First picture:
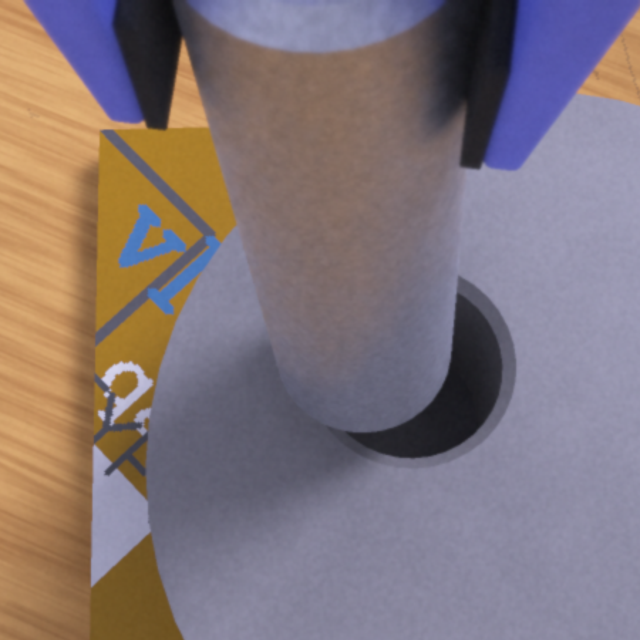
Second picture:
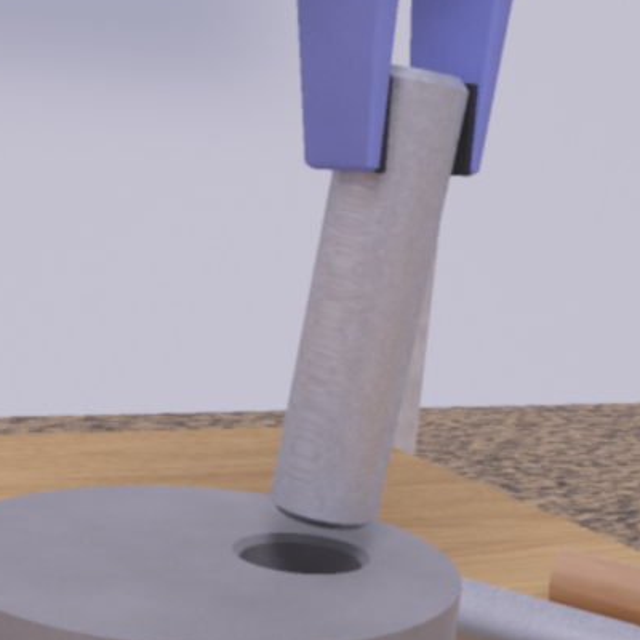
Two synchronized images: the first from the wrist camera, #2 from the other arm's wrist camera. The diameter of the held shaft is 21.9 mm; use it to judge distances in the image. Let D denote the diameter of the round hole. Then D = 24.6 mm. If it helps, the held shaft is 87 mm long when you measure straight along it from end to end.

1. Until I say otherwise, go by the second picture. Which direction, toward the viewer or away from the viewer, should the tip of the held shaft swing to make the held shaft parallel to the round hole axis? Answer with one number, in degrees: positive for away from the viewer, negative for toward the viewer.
-1

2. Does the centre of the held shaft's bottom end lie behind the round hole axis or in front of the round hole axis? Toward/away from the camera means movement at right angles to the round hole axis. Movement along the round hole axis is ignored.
Behind

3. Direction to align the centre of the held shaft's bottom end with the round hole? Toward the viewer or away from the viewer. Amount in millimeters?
Toward, 5 mm

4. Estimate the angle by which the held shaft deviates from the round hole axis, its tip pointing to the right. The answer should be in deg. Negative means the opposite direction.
-6

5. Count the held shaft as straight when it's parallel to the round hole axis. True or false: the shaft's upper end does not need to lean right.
true

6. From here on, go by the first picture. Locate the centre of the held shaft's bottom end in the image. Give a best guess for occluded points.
(363, 354)

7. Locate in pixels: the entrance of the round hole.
(410, 364)

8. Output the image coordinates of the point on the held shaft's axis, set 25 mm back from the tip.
(356, 275)

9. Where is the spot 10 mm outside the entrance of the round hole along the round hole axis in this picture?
(414, 344)

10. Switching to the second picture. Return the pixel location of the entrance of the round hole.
(301, 552)

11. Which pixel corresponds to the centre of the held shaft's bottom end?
(321, 515)

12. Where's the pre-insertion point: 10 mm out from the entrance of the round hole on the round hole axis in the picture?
(305, 504)

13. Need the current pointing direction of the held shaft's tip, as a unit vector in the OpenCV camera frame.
[-0.18, 0.94, 0.29]

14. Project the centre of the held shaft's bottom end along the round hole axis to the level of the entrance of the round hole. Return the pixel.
(318, 546)

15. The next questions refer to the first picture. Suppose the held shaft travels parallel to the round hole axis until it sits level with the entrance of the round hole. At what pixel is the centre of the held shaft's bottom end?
(363, 367)
